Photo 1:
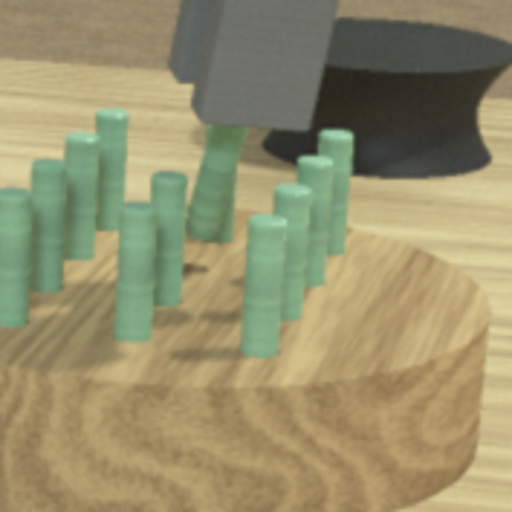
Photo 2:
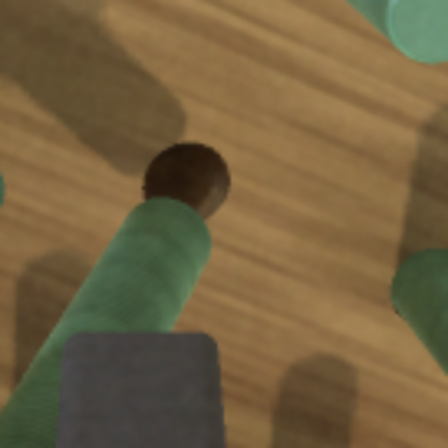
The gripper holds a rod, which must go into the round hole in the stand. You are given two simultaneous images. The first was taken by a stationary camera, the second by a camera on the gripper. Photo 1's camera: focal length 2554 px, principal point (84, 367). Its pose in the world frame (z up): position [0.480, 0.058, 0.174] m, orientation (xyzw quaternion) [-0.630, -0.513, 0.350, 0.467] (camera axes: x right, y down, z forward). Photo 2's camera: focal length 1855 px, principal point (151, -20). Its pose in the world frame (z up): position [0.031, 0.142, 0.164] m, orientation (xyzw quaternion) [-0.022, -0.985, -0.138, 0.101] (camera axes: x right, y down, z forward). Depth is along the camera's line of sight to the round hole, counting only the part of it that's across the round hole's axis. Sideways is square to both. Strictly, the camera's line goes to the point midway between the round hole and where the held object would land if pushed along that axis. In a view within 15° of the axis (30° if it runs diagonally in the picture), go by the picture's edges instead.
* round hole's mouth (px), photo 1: (191, 268)
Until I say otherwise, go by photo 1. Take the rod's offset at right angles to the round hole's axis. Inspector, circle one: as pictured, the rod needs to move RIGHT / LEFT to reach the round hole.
Left
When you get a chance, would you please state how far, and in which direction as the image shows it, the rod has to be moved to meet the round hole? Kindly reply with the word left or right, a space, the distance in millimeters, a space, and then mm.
left 1 mm
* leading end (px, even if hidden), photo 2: (168, 237)
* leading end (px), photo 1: (199, 230)
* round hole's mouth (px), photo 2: (186, 184)
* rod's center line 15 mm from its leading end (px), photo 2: (111, 334)
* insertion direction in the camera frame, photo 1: [-0.04, 0.95, 0.32]
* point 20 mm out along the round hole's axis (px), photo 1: (196, 173)
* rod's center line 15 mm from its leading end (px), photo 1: (216, 174)
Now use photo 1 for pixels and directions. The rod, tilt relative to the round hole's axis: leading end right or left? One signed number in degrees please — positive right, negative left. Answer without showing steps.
-10
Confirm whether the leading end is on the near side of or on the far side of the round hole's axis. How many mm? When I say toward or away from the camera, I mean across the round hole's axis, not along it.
3 mm to the near side
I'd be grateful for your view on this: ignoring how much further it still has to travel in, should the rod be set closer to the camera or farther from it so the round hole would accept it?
farther
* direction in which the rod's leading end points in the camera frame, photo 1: [-0.18, 0.70, 0.69]
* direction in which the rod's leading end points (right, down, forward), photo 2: [0.26, -0.31, 0.91]
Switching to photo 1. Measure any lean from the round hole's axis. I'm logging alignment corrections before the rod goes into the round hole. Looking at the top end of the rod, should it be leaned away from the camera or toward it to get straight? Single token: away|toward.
away
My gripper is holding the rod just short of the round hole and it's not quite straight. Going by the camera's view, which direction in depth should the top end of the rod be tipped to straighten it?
Away from the camera
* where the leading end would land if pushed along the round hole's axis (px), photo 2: (143, 192)
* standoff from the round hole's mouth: 9 mm
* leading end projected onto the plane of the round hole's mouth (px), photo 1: (197, 273)
